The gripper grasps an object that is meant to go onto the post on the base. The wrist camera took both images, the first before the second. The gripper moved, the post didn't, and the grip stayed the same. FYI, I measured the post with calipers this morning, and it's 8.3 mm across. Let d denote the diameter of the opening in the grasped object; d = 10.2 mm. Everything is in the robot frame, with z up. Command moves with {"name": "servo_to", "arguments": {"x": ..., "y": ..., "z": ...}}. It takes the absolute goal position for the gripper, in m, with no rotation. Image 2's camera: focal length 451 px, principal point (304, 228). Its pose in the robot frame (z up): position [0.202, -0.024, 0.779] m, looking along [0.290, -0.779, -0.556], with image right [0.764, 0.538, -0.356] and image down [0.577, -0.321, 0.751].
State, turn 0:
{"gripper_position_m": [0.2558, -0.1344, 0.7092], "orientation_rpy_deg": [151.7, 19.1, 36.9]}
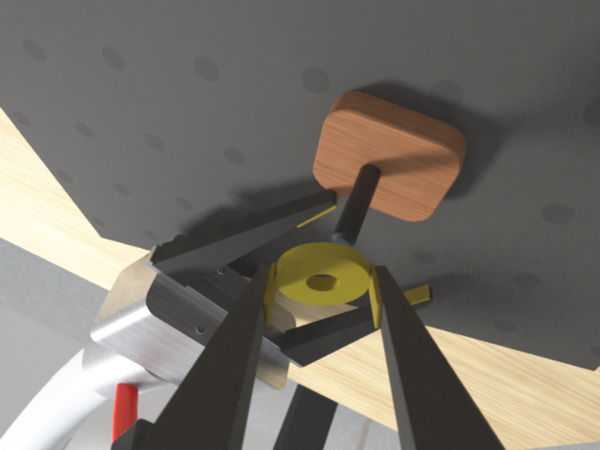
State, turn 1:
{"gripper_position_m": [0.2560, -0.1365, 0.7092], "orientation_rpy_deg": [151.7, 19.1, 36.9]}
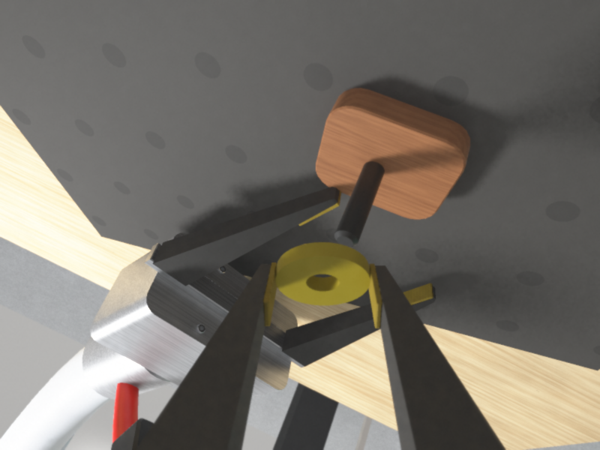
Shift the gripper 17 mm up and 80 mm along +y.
{"name": "servo_to", "arguments": {"x": 0.2560, "y": -0.0565, "z": 0.7262}}
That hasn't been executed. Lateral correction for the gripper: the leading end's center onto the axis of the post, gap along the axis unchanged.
{"name": "servo_to", "arguments": {"x": 0.2594, "y": -0.1358, "z": 0.7092}}
